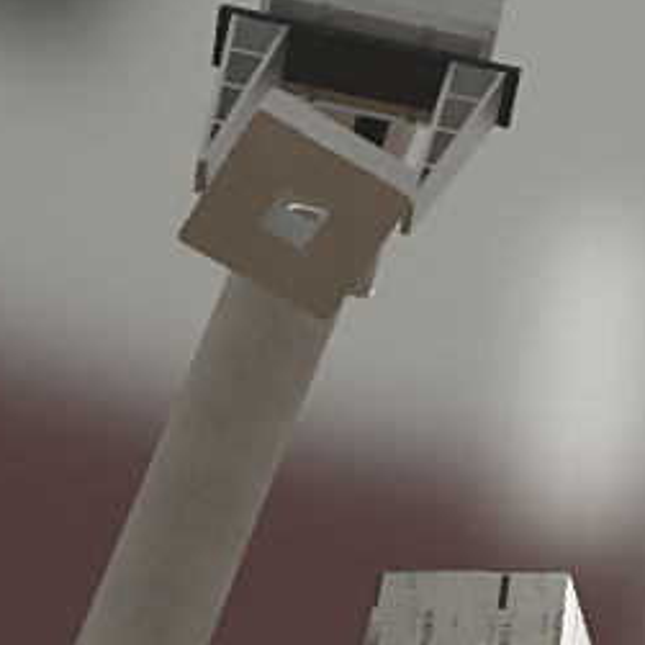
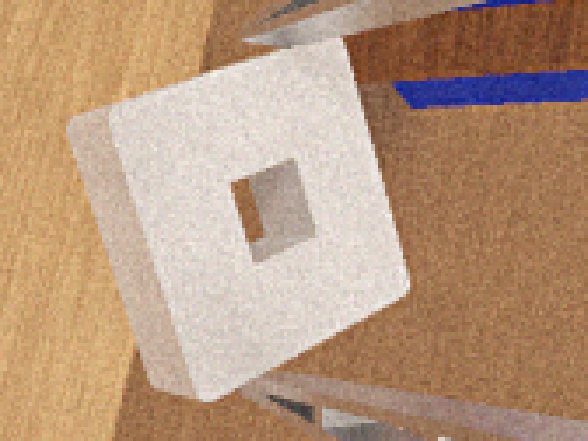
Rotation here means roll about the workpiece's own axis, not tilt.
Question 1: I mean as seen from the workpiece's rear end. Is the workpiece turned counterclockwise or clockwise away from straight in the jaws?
Counterclockwise

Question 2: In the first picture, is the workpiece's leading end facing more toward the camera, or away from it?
Toward
